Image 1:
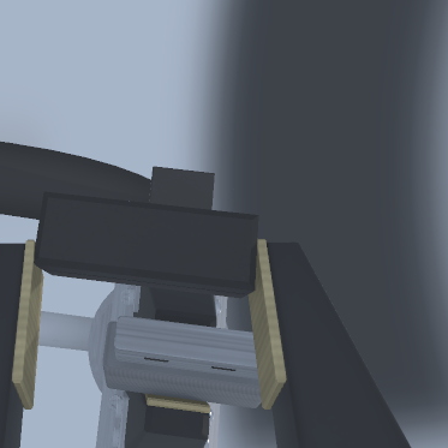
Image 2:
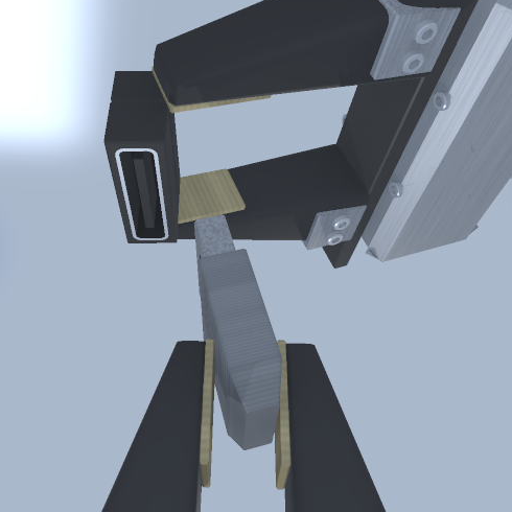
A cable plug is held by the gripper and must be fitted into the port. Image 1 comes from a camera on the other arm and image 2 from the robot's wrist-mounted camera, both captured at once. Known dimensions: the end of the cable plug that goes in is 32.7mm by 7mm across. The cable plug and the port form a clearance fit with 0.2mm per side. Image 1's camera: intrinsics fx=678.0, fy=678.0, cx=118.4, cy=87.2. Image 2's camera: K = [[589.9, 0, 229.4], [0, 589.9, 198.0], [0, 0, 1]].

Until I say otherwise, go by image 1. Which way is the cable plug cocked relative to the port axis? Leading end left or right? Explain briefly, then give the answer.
Leading end at [192, 341]
30 mm back along its center line: [184, 371]
If it were straight, that would be at [187, 340]
The difference has a component of 5.0 px left
At about 4.02 px/mm, that's 5.0 / 4.02 = 1.2 mm
Its rear end leans asin(1.2 / 30) = 2° that way, so its leading end points right
So: Right
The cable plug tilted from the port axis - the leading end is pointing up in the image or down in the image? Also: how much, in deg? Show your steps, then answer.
Leading end at [192, 341]
30 mm back along its center line: [184, 371]
If it were straight, that would be at [187, 340]
The difference has a component of 30.8 px down in the image
At about 4.31 px/mm, that's 30.8 / 4.31 = 7.1 mm
Its rear end leans asin(7.1 / 30) = 14° that way, so its leading end points up in the image
So: Up, 14°
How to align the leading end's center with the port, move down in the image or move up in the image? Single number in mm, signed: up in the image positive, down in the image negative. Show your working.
Leading end at [192, 341], port at [148, 254]
Gap along the axis ≈ 9.5 mm
Pushed straight in, it lands at [194, 341]
Its miss has a component of 86.8 px down in the image
Scale that way ≈ 5.17 px/mm
Offset = 86.8 / 5.17 = 16.8 mm
So: 16.8
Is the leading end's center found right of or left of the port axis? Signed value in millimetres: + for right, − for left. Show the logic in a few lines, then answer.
Leading end at [192, 341], port at [148, 254]
Gap along the axis ≈ 9.5 mm
Pushed straight in, it lands at [194, 341]
Its miss has a component of 43.7 px right
Scale that way ≈ 4.95 px/mm
Offset = 43.7 / 4.95 = 8.8 mm
So: 8.8
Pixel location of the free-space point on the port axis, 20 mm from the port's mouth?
[150, 264]
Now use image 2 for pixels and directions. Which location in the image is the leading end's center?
[210, 257]
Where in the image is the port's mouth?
[144, 198]
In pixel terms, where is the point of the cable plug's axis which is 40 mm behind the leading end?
[257, 420]
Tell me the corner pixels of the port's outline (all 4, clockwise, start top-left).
[118, 151], [153, 151], [165, 238], [136, 238]
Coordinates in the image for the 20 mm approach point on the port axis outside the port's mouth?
[137, 272]
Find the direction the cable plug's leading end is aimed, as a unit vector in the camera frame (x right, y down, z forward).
[-0.25, -0.76, 0.60]
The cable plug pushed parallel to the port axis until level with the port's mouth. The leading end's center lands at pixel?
[211, 224]
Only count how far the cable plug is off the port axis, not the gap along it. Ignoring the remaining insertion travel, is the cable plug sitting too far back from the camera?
Yes.
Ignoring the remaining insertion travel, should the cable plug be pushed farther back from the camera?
No.
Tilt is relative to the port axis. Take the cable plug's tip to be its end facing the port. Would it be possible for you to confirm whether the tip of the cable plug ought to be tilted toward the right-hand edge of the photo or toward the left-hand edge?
It ought to be tilted toward the right-hand edge.
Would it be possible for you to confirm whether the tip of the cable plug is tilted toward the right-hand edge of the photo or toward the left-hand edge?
It is tilted toward the left-hand edge.
